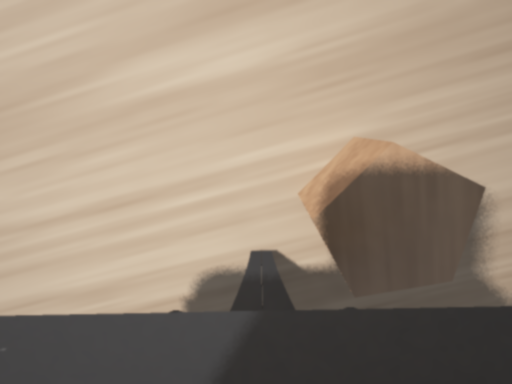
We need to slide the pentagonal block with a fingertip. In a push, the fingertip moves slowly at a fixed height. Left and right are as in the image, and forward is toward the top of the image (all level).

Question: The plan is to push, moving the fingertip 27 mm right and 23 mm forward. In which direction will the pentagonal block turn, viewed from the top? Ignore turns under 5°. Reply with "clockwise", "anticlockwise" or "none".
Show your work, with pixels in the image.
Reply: The push goes from (261, 257) to (324, 208).
In the image, it goes mostly right.
The center of mass is at (377, 212). Projected to the push's height, it's at (365, 204).
The push's line passes above the center of mass.
Pushing right, above the center of mass, turns it clockwise.
Answer: clockwise

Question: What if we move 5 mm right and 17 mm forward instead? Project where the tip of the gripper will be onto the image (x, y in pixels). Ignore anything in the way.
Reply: (274, 222)
